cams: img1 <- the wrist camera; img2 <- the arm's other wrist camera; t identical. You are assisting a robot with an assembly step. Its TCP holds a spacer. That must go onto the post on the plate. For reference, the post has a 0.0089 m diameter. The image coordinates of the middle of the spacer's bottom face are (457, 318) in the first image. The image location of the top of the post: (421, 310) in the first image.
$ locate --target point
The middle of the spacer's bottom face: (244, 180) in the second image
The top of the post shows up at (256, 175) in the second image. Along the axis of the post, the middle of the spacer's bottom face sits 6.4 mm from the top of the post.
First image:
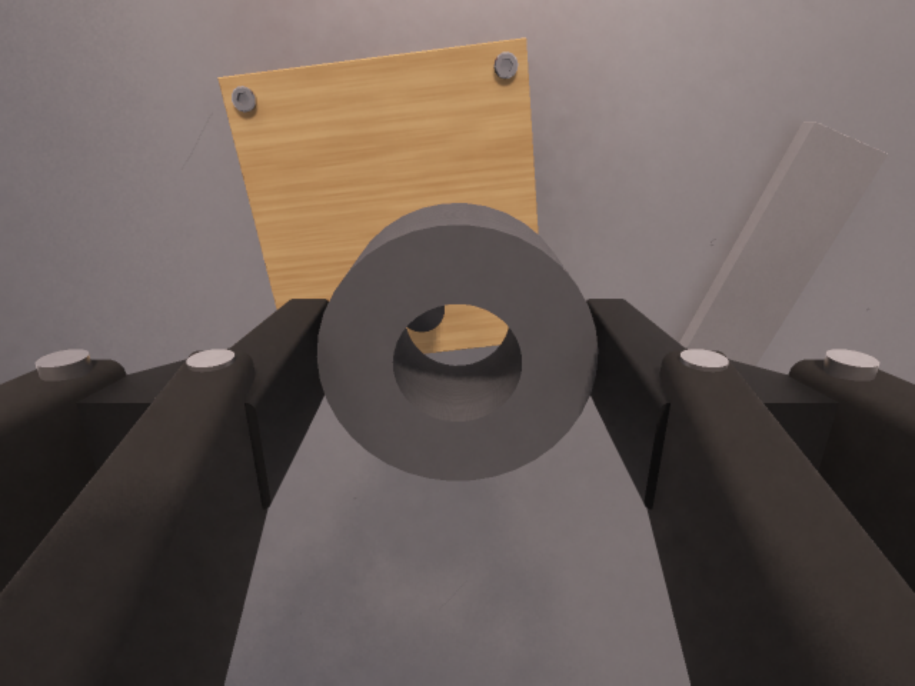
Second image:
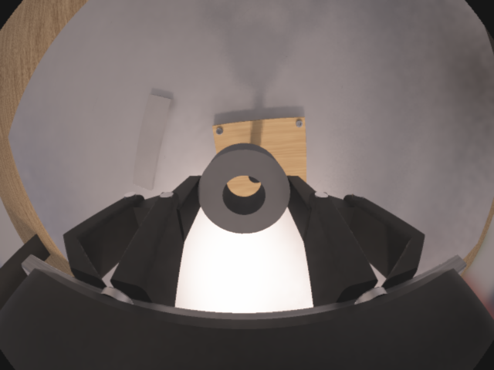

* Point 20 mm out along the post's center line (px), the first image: (415, 351)
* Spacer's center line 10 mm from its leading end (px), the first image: (457, 339)
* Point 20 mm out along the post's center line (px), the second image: (257, 189)
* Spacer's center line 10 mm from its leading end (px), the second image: (244, 187)
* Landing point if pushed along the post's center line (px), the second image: (244, 176)
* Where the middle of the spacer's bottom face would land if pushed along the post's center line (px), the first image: (456, 306)
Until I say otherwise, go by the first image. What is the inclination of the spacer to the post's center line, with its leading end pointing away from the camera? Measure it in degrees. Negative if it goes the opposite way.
-1
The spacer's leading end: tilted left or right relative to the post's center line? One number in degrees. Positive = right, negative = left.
1
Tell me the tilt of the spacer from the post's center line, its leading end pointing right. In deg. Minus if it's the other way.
1
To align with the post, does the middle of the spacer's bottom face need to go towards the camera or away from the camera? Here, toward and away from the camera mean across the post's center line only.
Away
